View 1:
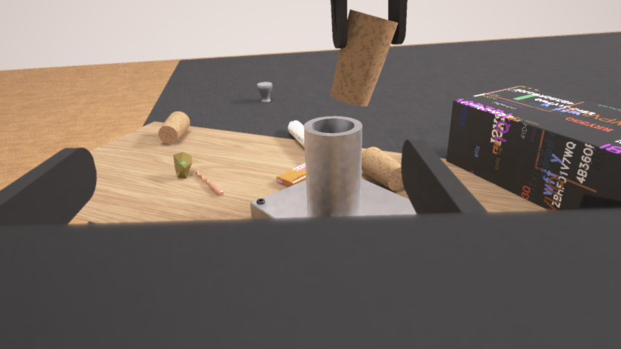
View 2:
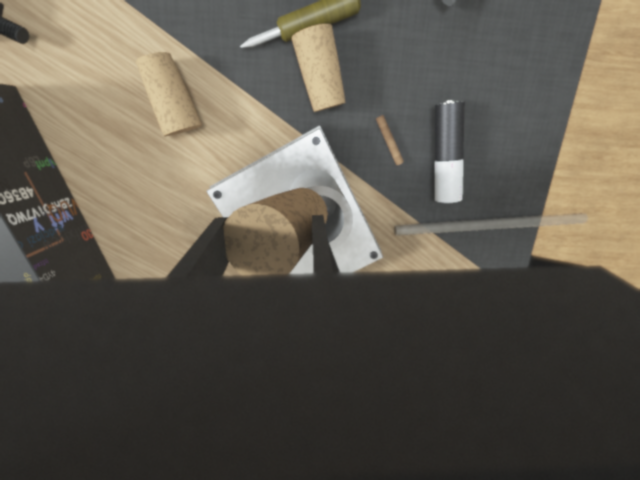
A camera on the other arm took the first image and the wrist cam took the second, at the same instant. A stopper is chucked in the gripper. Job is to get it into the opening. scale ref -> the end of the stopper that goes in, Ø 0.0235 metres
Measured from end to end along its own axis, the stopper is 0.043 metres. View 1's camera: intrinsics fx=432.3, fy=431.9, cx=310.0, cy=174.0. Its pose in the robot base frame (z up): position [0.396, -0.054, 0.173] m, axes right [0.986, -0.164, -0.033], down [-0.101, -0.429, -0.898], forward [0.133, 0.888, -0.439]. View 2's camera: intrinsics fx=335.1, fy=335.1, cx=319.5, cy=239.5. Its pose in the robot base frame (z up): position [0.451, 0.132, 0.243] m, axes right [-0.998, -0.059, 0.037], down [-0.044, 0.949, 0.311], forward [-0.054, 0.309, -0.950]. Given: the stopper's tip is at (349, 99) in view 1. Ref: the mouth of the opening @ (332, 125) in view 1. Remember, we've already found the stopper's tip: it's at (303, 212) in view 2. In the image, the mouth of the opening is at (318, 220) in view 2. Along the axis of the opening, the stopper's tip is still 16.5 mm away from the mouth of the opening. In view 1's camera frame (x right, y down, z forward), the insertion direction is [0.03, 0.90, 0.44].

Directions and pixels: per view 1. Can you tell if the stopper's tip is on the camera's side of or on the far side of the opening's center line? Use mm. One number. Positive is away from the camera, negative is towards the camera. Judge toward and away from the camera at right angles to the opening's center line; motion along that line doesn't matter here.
-5.8

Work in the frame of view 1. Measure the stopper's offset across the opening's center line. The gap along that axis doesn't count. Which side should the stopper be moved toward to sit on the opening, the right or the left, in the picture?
left

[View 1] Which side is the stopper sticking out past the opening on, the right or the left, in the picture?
right

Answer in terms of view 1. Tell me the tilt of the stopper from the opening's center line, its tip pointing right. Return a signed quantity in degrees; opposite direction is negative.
-16

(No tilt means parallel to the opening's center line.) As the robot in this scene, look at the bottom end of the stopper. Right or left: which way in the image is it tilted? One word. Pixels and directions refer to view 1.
left

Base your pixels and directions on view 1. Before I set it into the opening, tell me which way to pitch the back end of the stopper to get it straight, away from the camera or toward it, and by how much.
Toward the camera by 5°

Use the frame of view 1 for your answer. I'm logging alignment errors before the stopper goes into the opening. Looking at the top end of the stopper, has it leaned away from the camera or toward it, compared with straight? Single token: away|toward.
away
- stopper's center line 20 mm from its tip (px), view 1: (360, 62)
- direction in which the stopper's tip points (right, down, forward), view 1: [-0.25, 0.90, 0.37]
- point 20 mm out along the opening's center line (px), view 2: (320, 233)
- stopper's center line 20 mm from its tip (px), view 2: (286, 224)
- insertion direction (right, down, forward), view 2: [-0.04, -0.31, 0.95]
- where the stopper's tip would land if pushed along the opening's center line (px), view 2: (303, 204)
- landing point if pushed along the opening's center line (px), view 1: (348, 128)
